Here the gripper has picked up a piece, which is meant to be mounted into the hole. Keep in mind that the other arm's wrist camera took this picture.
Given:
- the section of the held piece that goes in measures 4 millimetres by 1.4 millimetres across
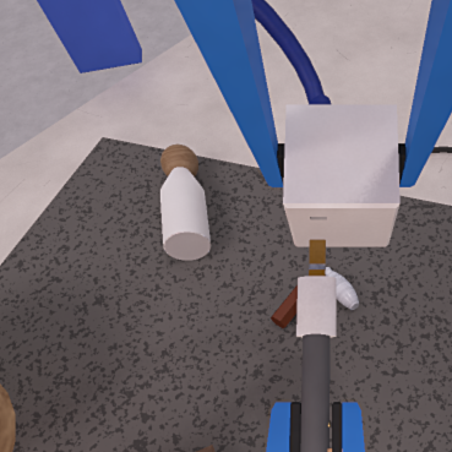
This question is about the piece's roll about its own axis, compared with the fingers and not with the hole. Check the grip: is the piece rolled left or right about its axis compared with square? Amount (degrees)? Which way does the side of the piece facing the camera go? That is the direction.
Unclear from this view: probably between 22.0° left and 15.0° right. I'd look again from closer, or from another side.
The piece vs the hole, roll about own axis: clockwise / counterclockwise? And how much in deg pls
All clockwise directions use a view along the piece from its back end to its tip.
Can't tell exactly from this view: somewhere between 32.0° clockwise and 4.0° counterclockwise. A closer look or another angle would help.
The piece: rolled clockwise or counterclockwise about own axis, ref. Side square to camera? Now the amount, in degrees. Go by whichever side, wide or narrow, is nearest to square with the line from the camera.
Can't tell exactly from this view: somewhere between 22.0° clockwise and 14.0° counterclockwise. A closer look or another angle would help.
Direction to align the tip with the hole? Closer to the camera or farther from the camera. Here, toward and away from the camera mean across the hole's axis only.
farther
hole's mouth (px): [318, 218]
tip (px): [317, 240]
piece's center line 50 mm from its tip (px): [314, 449]
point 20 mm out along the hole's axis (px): [317, 292]
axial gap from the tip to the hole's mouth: 7 mm
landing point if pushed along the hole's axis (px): [318, 213]
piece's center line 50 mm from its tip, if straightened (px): [315, 449]
